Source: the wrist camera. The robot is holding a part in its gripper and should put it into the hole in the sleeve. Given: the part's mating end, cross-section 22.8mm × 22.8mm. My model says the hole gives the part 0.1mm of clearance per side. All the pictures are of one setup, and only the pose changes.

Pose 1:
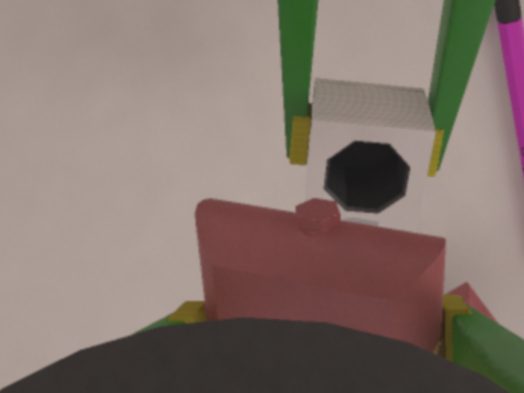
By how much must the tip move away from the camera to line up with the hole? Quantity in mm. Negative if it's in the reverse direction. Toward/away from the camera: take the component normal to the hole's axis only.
-4
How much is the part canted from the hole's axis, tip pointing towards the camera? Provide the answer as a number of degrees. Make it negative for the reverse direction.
-5
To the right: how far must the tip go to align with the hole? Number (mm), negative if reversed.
2
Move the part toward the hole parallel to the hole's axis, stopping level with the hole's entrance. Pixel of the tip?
(362, 189)
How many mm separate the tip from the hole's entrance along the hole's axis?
29 mm

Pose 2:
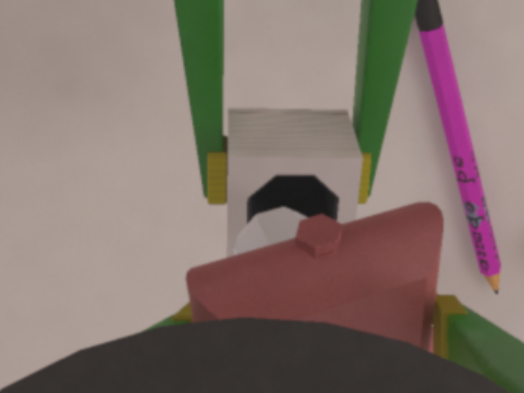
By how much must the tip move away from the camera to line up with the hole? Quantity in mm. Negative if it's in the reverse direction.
1
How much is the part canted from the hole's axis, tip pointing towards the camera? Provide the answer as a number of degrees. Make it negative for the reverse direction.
8
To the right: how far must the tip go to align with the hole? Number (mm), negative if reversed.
6
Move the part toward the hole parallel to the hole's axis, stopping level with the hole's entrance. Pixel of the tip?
(270, 213)
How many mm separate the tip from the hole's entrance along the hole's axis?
11 mm

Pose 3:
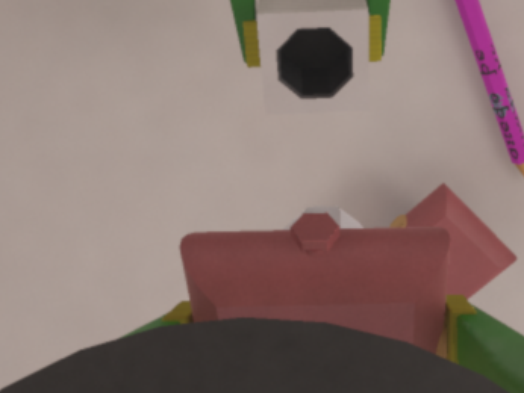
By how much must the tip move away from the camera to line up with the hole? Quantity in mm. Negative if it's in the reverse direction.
-23
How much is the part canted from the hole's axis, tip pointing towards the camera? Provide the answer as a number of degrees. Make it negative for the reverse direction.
6
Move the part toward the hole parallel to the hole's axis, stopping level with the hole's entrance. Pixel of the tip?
(315, 125)
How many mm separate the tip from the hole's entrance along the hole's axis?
65 mm

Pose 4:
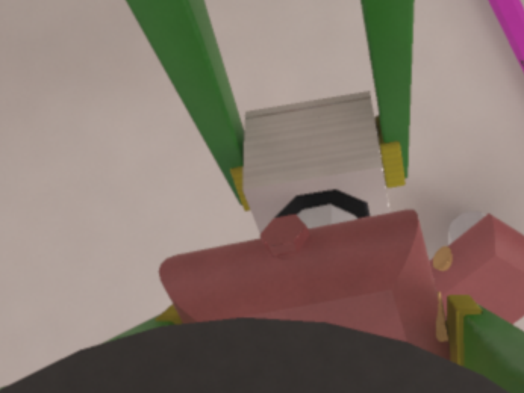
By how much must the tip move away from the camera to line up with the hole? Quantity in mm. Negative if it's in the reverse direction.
0
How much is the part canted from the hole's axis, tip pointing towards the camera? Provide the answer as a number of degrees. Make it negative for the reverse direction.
-11
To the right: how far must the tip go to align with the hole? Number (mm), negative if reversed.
0
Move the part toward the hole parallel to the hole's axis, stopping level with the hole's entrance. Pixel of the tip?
(324, 221)
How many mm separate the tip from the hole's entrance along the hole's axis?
4 mm

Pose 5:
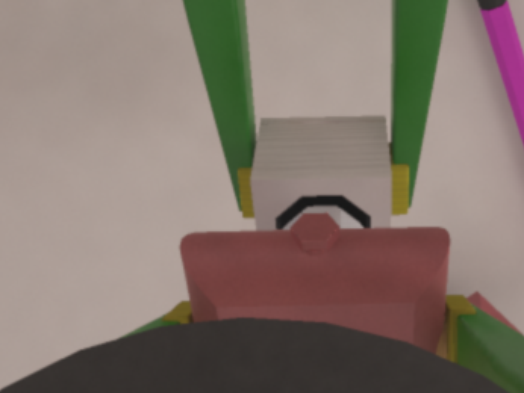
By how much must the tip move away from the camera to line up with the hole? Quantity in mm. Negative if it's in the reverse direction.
0
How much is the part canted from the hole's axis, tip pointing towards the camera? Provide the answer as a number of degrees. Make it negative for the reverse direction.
0
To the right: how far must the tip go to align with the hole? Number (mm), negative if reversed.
0
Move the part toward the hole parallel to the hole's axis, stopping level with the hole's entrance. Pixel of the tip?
(323, 232)
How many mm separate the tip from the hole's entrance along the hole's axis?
0 mm

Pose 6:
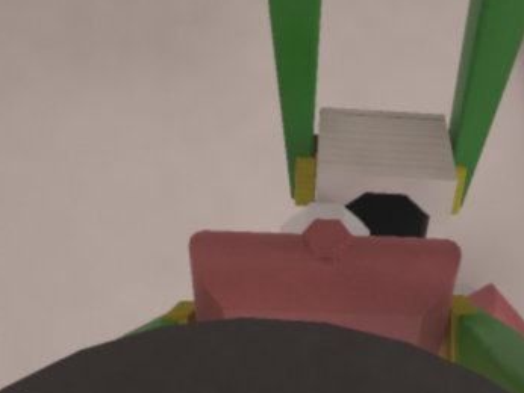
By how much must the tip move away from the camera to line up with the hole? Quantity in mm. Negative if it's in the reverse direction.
1
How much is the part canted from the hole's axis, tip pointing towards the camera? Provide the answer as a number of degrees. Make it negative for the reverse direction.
0
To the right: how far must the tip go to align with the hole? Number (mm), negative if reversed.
15
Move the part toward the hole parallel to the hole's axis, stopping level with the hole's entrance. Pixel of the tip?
(324, 225)
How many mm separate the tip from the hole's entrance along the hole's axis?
1 mm

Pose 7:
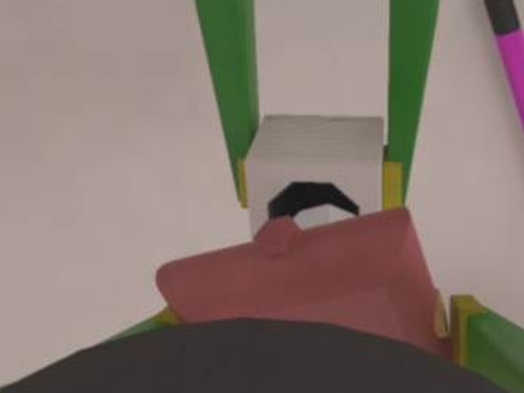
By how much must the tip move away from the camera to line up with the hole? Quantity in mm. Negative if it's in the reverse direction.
1
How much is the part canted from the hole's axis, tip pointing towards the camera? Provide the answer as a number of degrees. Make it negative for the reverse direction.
5
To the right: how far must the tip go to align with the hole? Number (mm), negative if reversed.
-4
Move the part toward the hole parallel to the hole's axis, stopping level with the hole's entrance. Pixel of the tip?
(327, 220)
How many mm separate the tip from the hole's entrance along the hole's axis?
6 mm

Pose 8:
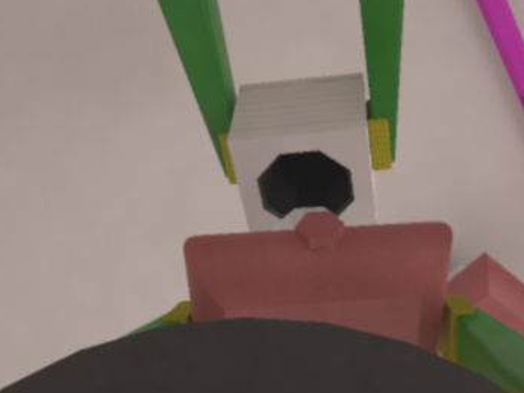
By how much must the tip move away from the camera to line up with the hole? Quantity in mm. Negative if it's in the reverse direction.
-9
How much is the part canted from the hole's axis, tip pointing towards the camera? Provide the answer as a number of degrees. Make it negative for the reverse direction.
-1
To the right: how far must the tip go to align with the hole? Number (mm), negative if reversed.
-2
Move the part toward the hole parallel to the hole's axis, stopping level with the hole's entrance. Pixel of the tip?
(310, 214)
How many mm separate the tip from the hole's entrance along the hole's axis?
8 mm
